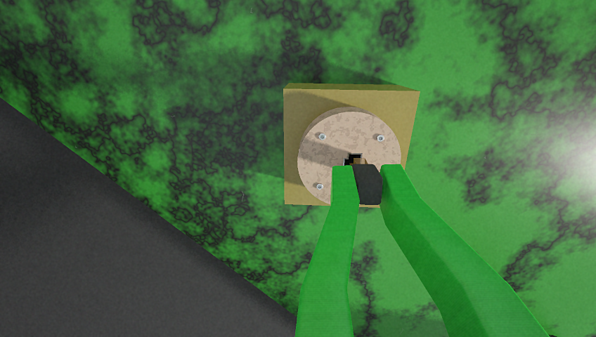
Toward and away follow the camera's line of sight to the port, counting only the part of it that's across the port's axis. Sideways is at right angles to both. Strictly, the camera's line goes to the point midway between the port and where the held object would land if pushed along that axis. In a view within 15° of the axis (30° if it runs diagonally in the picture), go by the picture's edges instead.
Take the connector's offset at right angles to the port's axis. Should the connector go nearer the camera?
Yes
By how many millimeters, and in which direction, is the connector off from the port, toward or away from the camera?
1.5 mm away from the camera
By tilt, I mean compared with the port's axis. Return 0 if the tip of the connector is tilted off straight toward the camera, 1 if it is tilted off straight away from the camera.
1
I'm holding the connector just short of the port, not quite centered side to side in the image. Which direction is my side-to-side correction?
Leftward.
